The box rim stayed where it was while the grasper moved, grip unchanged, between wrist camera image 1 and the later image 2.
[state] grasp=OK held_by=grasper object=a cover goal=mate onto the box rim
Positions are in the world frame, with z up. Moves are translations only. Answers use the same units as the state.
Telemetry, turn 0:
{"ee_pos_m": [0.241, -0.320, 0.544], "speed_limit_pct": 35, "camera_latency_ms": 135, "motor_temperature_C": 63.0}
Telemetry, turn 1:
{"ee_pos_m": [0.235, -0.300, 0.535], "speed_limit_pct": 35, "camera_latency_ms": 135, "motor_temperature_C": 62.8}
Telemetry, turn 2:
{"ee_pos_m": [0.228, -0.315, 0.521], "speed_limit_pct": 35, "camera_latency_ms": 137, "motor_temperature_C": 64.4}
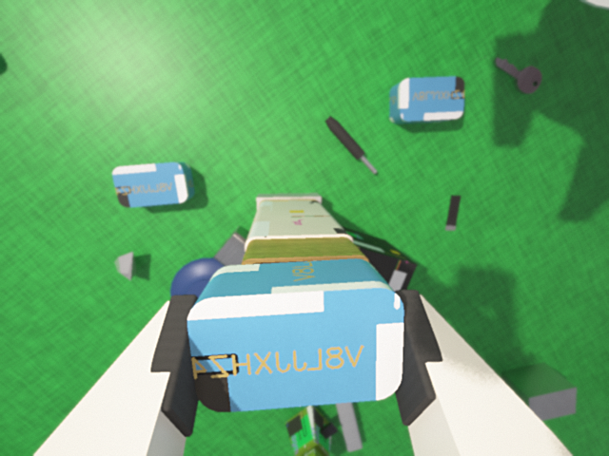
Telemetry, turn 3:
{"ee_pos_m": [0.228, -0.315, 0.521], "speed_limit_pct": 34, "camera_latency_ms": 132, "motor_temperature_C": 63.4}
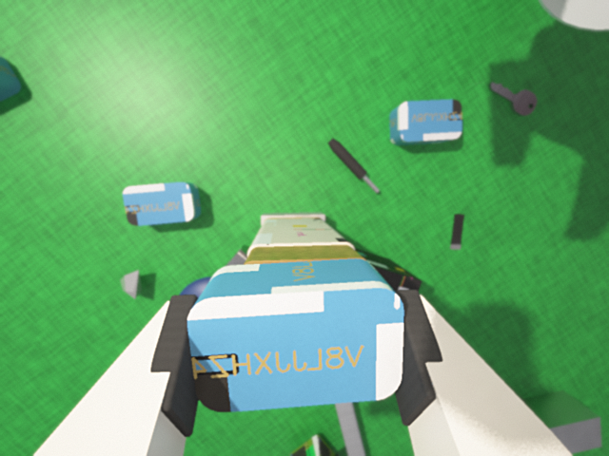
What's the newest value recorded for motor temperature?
63.4 C
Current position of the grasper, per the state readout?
[0.228, -0.315, 0.521]
